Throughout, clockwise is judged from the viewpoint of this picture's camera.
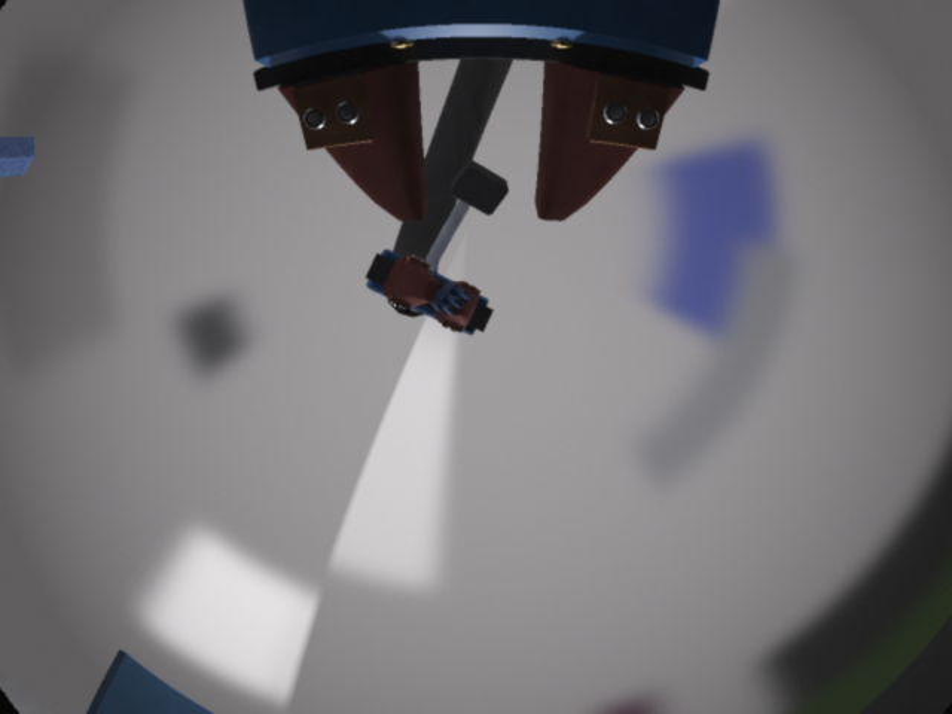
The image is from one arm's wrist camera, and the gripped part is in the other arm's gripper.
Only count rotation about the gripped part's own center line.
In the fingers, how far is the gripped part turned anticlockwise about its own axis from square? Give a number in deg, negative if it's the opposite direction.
-19
